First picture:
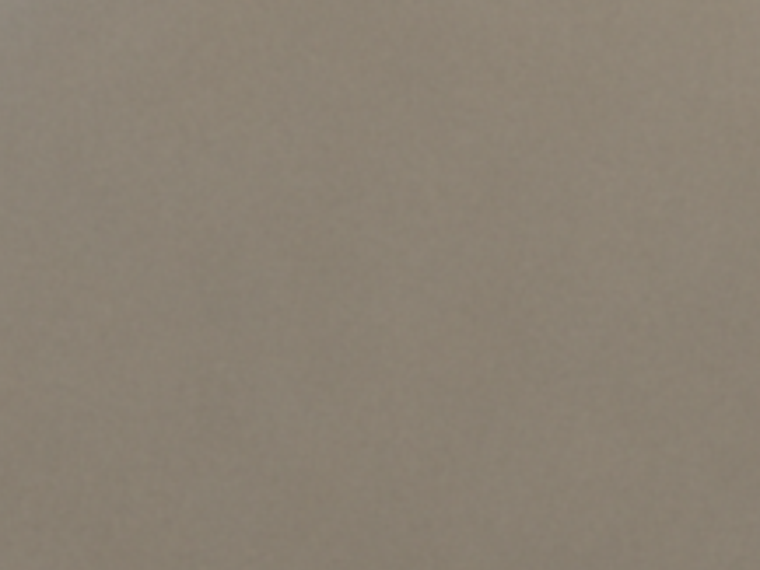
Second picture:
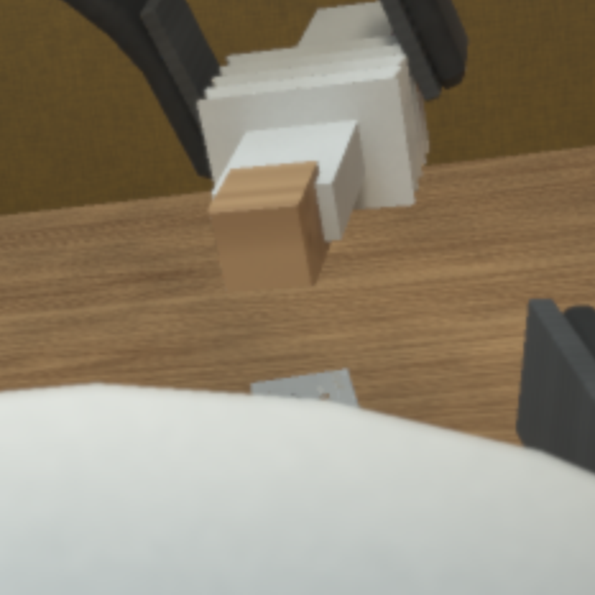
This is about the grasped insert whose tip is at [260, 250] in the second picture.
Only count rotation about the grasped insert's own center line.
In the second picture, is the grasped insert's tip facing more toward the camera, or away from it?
toward

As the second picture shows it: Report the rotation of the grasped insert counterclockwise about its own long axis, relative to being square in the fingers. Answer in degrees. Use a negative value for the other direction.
-15.4
